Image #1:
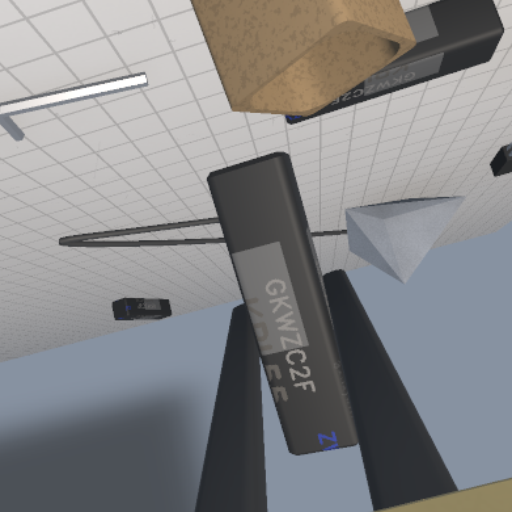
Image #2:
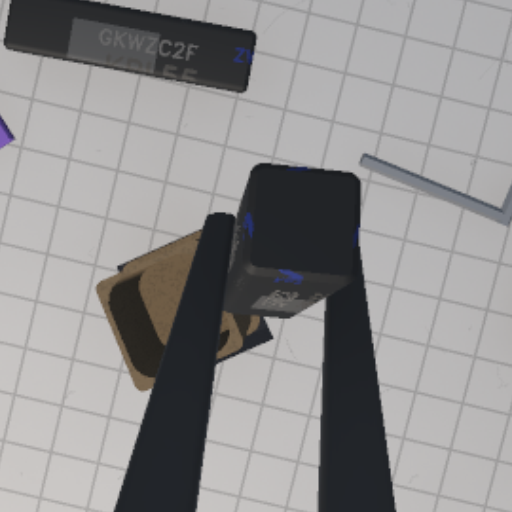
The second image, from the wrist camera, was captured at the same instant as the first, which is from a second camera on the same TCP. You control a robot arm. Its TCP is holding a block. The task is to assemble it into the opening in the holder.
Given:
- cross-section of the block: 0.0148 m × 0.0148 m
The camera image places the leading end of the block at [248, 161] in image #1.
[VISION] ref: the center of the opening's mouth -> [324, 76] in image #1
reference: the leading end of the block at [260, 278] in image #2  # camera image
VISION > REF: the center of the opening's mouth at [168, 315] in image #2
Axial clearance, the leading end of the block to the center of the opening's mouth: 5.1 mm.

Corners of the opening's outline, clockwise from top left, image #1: [236, 107], [343, 25], [410, 46], [311, 112]
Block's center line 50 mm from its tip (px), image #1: [316, 400]
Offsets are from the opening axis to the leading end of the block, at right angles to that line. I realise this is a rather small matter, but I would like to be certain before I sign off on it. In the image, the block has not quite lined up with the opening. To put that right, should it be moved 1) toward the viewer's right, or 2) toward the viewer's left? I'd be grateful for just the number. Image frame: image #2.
2
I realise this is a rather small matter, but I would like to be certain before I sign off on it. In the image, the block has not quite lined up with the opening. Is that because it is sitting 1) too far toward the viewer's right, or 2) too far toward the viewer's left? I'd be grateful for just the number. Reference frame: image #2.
1
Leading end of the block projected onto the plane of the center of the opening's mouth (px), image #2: [261, 276]
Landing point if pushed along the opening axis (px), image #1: [238, 136]
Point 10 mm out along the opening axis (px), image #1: [346, 132]
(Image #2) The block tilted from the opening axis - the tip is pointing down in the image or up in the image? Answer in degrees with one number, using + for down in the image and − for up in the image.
12
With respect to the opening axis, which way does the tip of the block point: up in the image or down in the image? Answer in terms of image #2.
Down
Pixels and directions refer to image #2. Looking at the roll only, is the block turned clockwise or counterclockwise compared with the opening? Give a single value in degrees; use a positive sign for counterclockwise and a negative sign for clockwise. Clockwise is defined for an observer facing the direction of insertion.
-29
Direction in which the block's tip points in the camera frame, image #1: [-0.28, -0.95, -0.16]
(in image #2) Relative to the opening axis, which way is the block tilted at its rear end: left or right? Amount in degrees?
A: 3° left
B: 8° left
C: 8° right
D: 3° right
C
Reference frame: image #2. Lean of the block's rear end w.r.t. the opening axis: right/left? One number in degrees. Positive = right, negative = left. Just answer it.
8
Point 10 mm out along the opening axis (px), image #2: [160, 322]
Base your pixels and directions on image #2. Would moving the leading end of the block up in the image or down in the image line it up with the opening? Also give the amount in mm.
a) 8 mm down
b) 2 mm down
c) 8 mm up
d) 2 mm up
a
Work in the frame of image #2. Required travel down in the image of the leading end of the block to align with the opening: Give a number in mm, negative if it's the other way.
8
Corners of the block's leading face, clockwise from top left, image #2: [231, 243], [294, 249], [290, 314], [225, 308]
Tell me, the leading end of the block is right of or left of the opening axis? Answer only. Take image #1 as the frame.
Left
